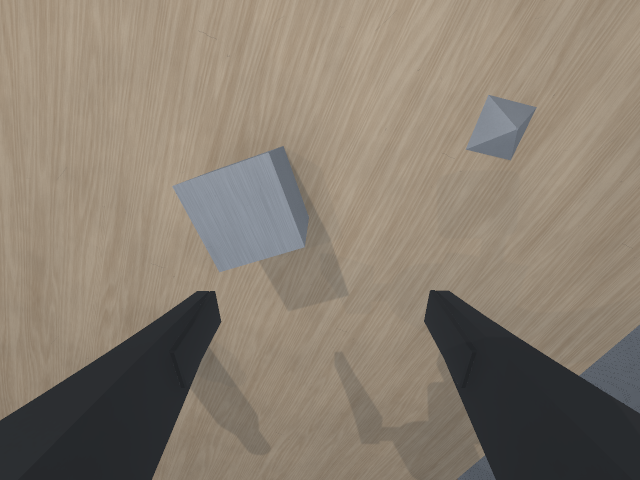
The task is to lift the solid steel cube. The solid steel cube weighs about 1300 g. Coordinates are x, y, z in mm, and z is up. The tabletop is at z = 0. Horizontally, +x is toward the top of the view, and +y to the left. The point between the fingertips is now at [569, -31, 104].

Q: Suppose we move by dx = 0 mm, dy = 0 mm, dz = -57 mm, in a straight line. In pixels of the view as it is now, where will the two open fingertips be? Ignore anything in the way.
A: [252, 249] and [392, 248]

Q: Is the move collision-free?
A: No
